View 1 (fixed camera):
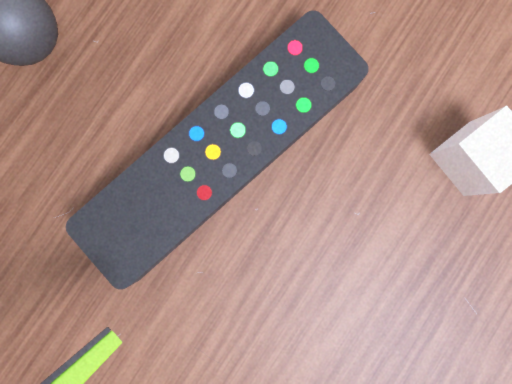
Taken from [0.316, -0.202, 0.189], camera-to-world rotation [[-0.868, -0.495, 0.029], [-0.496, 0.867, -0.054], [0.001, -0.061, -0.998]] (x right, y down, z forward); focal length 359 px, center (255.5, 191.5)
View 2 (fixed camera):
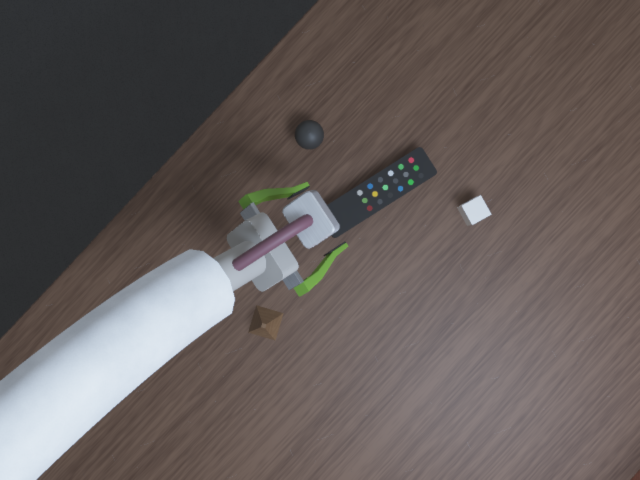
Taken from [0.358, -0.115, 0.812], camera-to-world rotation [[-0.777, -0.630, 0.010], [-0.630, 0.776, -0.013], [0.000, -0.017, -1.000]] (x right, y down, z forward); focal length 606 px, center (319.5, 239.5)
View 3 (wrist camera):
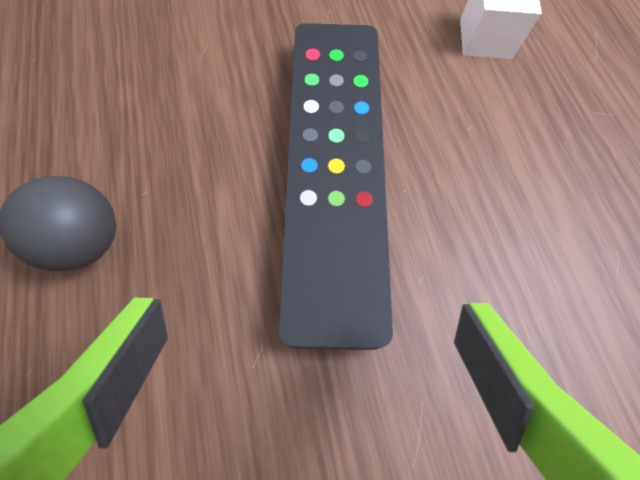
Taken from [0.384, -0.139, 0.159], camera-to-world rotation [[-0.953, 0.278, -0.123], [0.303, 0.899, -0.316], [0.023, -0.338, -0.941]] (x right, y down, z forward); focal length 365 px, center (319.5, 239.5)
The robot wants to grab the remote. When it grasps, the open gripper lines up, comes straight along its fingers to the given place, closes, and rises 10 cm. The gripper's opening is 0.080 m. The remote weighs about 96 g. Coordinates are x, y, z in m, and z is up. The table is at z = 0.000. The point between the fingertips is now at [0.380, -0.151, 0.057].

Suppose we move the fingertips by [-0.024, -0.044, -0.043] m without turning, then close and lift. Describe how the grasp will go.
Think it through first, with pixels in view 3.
Open fingertips: [242, 215] and [427, 218]
Their height above the table: 0.014 m
Way in: clear.
The fingers overlap it by 0.011 m from their tips.
Width at the pads: 0.042 m
Once gripped, the pads press on it head-on.
Weight: about 96 g
Center of mass: [335, 168]
The pads can hold that.
Answer: It's held firmly, and lifts cleanly.

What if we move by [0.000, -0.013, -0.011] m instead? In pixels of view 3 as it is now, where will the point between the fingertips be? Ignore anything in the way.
[300, 286]

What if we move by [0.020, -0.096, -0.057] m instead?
[216, 160]

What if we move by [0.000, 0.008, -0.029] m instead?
[318, 354]

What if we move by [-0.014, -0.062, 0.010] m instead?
[296, 105]

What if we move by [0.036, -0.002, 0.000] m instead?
[178, 357]

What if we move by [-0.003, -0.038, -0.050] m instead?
[293, 249]

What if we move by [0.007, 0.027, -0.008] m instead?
[318, 427]
